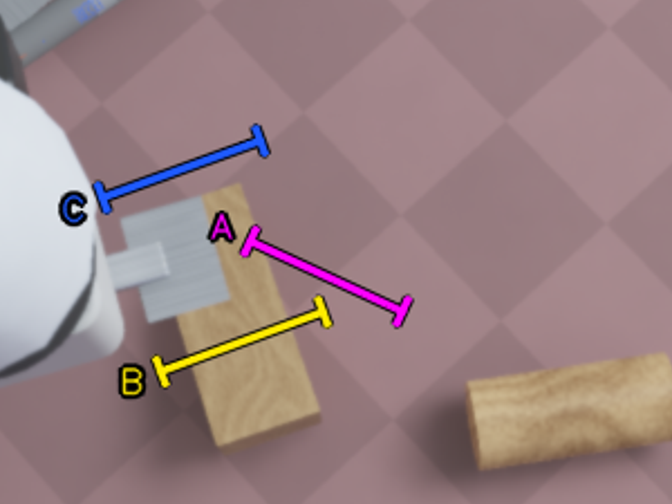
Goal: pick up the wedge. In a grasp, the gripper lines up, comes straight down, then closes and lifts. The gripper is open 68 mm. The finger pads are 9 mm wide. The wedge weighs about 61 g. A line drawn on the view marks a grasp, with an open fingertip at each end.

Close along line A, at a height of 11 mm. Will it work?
No
